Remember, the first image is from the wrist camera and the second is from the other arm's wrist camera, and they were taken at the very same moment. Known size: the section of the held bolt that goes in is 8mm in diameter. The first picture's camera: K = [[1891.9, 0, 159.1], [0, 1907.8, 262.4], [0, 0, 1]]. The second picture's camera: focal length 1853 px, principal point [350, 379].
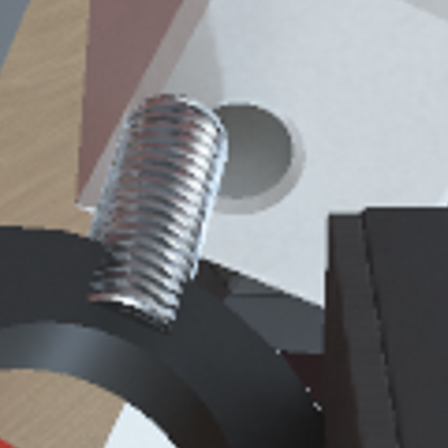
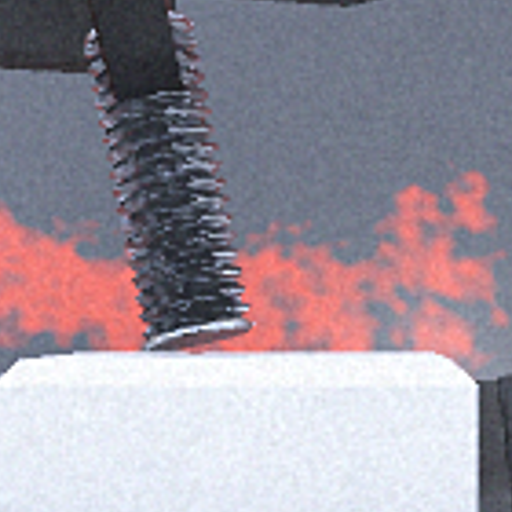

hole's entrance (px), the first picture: [238, 157]
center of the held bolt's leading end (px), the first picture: [176, 135]
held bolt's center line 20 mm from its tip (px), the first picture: [122, 316]
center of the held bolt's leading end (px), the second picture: [199, 339]
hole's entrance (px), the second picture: [189, 355]
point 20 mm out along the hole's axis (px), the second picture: [189, 53]
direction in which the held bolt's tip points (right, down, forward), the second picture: [0.20, 0.98, -0.08]
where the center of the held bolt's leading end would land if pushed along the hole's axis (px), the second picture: [199, 353]
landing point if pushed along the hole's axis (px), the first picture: [176, 128]
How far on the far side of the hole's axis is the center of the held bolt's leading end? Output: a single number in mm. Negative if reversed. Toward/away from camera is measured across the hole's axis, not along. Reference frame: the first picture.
-3
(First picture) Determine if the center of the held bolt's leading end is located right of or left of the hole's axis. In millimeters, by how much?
5 mm left
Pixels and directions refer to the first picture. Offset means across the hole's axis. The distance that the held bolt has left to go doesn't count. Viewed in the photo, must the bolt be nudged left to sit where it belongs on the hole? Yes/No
No
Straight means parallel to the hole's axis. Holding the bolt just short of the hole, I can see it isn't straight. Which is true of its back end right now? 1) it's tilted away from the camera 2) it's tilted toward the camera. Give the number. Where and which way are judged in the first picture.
1
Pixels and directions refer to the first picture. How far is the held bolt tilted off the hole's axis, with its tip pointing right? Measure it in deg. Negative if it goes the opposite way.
11
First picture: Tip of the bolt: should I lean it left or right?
Left.
